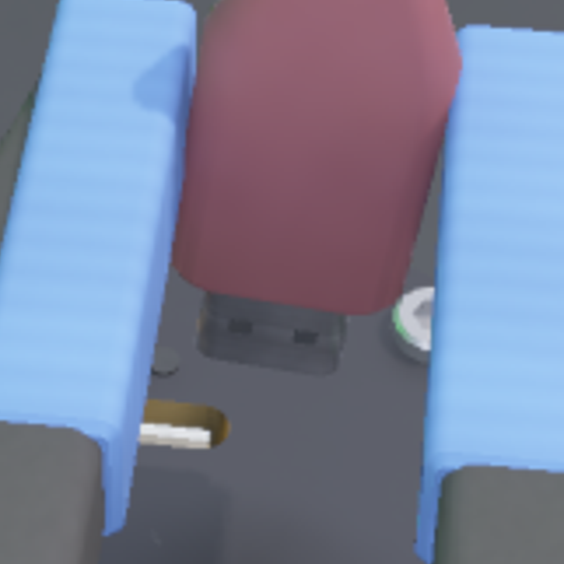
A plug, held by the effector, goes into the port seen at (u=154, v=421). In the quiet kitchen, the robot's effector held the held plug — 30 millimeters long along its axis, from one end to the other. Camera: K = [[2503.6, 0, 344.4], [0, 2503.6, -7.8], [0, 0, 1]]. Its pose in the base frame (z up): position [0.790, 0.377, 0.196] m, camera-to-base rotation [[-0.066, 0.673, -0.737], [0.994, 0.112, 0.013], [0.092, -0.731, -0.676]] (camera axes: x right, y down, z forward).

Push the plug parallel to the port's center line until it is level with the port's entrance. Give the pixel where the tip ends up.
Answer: (255,454)
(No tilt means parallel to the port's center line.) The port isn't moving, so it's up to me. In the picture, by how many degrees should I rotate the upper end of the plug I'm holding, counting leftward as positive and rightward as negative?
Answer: 4°
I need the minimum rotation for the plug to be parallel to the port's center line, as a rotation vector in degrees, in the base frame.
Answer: [4, 2, 0]
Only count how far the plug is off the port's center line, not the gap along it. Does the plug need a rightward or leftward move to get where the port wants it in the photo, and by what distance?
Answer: Leftward, 6 mm
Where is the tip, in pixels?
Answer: (266,353)
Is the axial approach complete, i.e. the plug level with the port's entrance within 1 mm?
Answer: No
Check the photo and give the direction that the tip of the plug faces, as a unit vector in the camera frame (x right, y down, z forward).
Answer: [-0.16, 0.74, 0.65]
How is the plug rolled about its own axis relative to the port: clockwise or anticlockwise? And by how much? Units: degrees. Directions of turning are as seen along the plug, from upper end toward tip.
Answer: Clockwise, 1 degree
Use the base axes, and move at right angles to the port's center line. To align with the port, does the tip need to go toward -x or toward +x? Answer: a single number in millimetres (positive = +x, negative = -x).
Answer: -2
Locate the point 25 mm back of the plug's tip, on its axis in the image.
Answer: (336,31)
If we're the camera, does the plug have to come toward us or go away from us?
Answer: away from us
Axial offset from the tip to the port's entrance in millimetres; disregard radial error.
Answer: 9 mm
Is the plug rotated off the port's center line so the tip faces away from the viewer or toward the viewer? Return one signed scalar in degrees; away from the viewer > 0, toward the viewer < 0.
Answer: -1
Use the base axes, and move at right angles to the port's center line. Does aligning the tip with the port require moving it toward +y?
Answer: No
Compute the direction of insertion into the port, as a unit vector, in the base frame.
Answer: [0.00, 0.00, -1.00]
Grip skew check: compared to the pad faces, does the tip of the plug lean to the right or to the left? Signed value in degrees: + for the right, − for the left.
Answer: -7
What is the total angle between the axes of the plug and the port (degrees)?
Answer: 4 degrees
